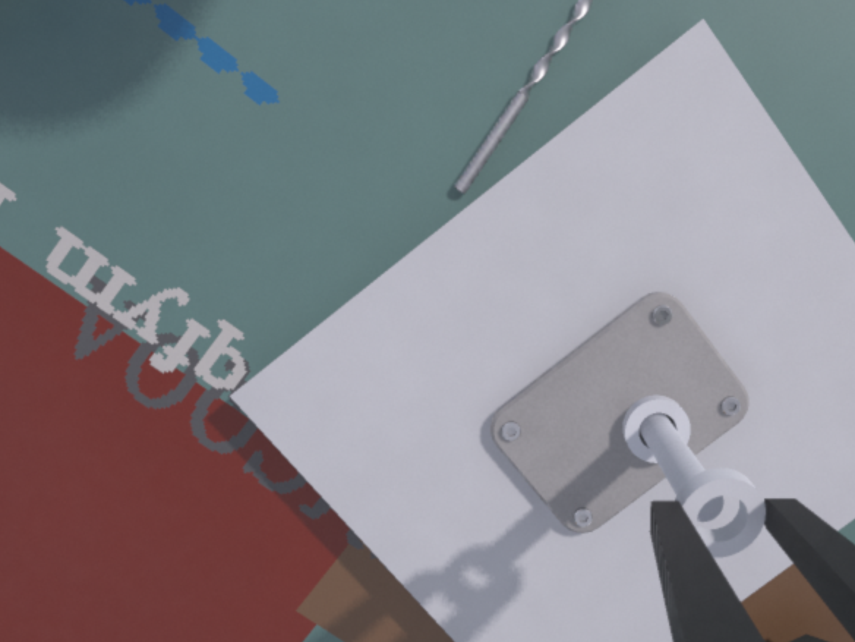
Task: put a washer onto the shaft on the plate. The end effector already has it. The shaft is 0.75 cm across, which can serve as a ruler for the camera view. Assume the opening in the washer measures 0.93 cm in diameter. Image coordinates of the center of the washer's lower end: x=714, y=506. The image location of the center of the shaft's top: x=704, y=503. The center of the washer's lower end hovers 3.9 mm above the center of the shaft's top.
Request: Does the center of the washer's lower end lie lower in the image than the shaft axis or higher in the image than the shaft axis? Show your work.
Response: Leading end at x=714, y=506, shaft at x=704, y=503
Gap along the axis ≈ 3.9 mm
Pushed straight on, it lands at x=709, y=498
Its miss has a component of 4.9 px up in the image
Scale that way ≈ 5.07 px/mm
Offset = 4.9 / 5.07 = 1.0 mm
So: Higher

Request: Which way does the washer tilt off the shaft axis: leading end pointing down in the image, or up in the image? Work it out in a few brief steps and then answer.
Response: Leading end at x=714, y=506
10 mm back along its center line: x=733, y=536
If it were straight, that would be at x=730, y=530
The difference has a component of 6.6 px down in the image
At about 5.54 px/mm, that's 6.6 / 5.54 = 1.2 mm
Its rear end leans asin(1.2 / 10) = 7° that way, so its leading end points up in the image
So: Up

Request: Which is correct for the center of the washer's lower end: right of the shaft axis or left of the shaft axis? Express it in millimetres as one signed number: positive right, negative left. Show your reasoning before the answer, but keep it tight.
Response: Leading end at x=714, y=506, shaft at x=704, y=503
Gap along the axis ≈ 3.9 mm
Pushed straight on, it lands at x=709, y=498
Its miss has a component of 5.0 px right
Scale that way ≈ 5.31 px/mm
Offset = 5.0 / 5.31 = 0.9 mm
So: 0.9

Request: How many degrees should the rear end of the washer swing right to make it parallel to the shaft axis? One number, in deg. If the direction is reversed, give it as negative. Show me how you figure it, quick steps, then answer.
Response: Leading end at x=714, y=506
10 mm back along its center line: x=733, y=536
If it were straight, that would be at x=730, y=530
The difference has a component of 3.3 px right
At about 5.83 px/mm, that's 3.3 / 5.83 = 0.6 mm
Its rear end leans asin(0.6 / 10) = 3° that way, so its leading end points left
So: -3
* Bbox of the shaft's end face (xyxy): [684, 484, 723, 522]
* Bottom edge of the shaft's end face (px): x=703, y=522
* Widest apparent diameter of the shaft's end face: 40 px
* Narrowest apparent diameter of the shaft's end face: 37 px
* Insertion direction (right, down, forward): [-0.07, -0.20, 0.98]
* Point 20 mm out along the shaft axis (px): x=735, y=552
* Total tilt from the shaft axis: 8°
